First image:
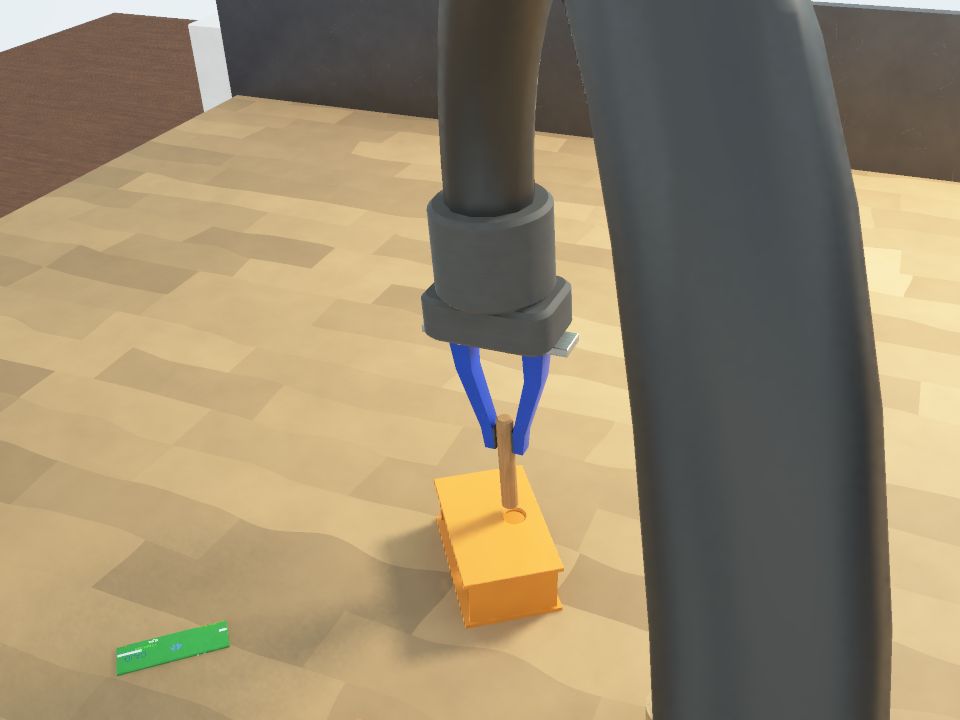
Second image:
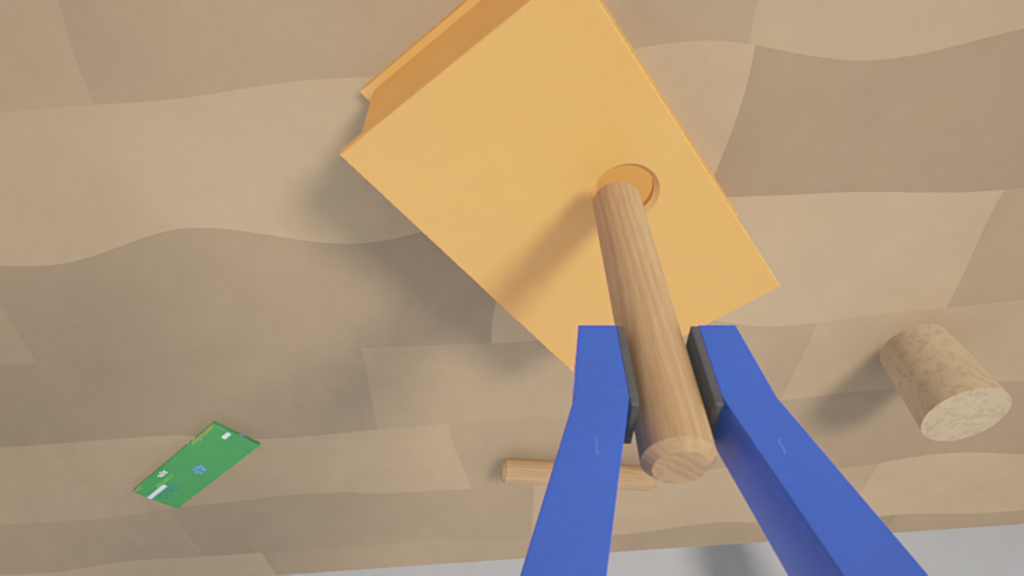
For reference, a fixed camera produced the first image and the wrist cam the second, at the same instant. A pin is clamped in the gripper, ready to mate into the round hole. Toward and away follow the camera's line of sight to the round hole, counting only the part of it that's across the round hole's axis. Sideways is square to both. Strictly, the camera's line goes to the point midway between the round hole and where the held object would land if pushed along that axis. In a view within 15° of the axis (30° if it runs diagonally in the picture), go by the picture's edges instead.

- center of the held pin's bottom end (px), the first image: (510, 505)
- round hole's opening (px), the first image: (514, 515)
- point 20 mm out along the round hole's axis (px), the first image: (513, 494)
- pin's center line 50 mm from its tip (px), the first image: (506, 449)
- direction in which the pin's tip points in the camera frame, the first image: [0.07, 0.84, 0.53]
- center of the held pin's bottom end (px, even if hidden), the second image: (615, 199)
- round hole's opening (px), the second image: (625, 194)
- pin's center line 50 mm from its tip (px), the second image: (650, 343)
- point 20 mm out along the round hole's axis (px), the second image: (642, 239)
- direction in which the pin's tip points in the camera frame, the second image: [0.00, -0.64, 0.77]
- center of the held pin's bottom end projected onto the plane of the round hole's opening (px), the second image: (611, 185)
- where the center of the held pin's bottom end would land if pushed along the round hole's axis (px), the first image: (510, 511)
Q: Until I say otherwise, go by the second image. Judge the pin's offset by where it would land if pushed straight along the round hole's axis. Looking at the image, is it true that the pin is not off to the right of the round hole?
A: Yes
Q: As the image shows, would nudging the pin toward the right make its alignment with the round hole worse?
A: No
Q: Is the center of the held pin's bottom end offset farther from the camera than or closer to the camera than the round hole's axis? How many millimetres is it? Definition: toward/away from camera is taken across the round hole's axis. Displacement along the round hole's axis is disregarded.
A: closer, 4.0 mm
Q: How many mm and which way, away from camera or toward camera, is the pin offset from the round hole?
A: 4.0 mm toward the camera.
